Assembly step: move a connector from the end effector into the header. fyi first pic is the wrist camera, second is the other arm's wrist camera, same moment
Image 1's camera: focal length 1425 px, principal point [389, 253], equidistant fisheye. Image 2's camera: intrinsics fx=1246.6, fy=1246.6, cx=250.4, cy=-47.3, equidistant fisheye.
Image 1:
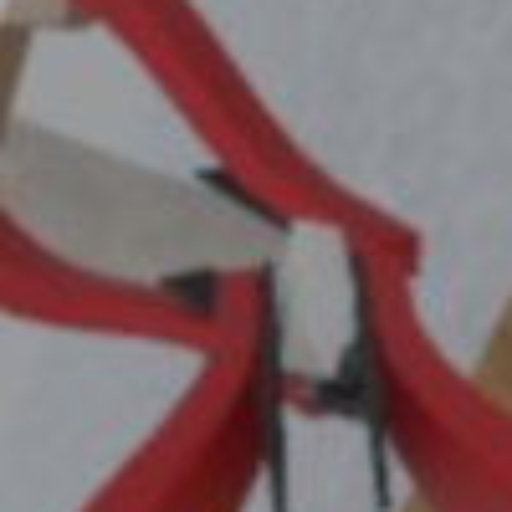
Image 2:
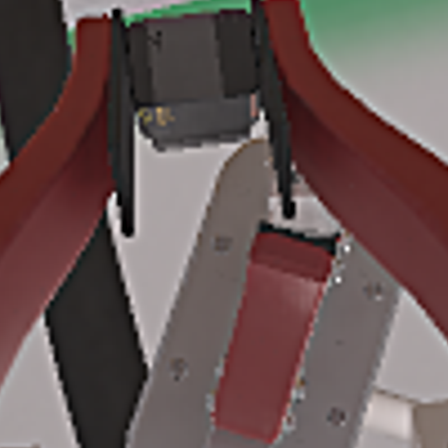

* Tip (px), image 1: [308, 260]
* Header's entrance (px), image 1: [349, 373]
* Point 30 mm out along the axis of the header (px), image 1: [364, 485]
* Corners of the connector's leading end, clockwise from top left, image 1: [294, 218], [341, 228], [321, 302], [275, 292]
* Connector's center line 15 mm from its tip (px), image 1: [314, 303]
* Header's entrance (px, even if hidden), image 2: [198, 116]
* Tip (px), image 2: [304, 176]
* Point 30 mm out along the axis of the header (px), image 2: [205, 174]
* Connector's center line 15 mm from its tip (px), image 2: [304, 202]
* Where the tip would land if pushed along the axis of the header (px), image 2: [305, 175]
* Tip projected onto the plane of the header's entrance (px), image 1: [308, 259]
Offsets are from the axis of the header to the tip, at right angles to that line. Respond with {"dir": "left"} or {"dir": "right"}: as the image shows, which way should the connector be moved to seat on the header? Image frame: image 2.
{"dir": "left"}
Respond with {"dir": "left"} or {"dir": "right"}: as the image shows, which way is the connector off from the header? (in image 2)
{"dir": "right"}
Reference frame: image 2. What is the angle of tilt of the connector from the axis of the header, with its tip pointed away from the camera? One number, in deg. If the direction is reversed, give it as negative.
0
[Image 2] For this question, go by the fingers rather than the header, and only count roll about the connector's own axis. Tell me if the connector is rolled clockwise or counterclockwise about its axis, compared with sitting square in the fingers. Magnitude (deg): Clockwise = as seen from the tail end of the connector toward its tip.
19° clockwise
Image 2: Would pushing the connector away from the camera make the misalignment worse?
No
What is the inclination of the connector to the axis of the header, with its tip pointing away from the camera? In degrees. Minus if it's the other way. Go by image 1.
2
